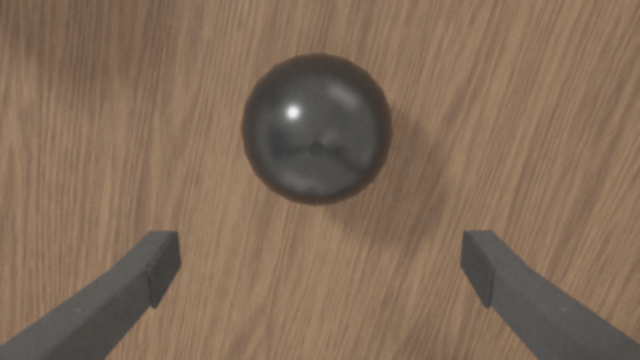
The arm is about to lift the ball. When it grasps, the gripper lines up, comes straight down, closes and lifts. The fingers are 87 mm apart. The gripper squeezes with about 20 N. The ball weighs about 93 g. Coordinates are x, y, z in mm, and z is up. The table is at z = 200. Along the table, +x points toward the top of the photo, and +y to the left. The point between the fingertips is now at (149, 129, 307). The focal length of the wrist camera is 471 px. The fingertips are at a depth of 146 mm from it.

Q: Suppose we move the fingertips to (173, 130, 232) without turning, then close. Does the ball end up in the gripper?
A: Yes.

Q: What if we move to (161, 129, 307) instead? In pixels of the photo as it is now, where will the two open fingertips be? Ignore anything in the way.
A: (176, 213) and (464, 213)

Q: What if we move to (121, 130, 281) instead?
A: (204, 285) and (432, 285)

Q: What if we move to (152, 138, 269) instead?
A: (185, 197) and (412, 196)

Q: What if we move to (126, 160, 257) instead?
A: (146, 245) and (350, 244)

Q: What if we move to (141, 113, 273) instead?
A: (251, 229) and (478, 228)

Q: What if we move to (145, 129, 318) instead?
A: (170, 281) and (471, 280)

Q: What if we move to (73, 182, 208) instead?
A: (148, 292) and (304, 292)
